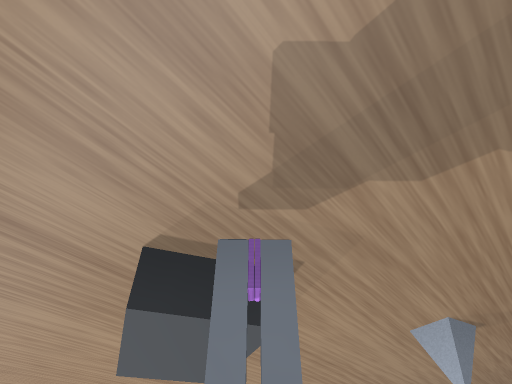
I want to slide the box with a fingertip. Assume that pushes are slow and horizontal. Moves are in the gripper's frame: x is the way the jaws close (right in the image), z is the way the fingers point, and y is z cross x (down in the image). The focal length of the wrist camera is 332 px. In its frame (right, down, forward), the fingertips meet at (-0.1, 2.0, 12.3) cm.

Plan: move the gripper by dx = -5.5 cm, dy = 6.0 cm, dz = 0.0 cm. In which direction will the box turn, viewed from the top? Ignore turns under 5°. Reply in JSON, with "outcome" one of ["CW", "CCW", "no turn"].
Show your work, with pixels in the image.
The push goes from (254, 245) to (144, 308).
In the image, it goes mostly left.
The center of mass is at (187, 329).
The push's line passes above the center of mass.
Pushing left, above the center of mass, turns it counterclockwise.
Answer: {"outcome": "CCW"}

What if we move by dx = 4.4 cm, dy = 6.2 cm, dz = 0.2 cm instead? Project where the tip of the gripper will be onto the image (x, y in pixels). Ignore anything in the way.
(339, 307)

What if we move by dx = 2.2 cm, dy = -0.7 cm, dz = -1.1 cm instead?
(320, 262)

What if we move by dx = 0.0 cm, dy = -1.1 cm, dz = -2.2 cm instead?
(254, 287)

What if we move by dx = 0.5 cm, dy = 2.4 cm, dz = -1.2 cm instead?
(266, 302)

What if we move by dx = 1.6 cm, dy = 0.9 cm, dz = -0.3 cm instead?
(297, 265)
